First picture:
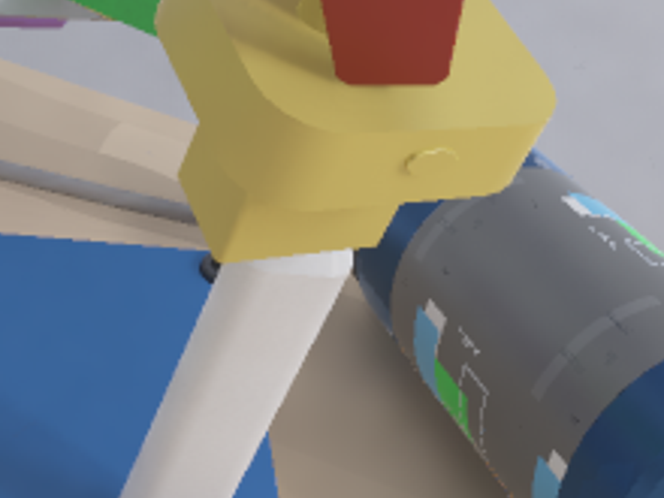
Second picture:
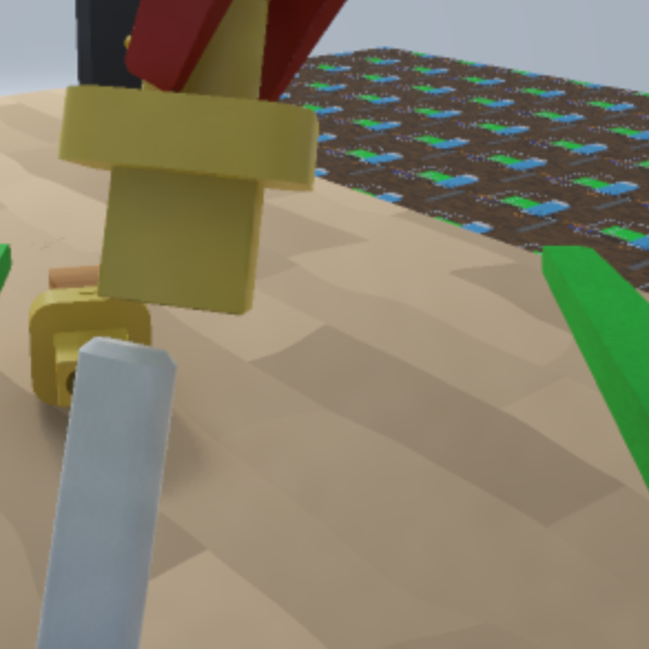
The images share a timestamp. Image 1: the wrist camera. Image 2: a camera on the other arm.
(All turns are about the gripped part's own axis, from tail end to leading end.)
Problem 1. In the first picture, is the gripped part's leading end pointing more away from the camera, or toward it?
away
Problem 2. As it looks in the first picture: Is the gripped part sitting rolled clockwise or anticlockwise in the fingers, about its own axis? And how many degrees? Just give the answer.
28 deg anticlockwise
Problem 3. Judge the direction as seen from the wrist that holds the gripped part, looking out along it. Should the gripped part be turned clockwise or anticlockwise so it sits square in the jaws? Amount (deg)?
28 deg clockwise
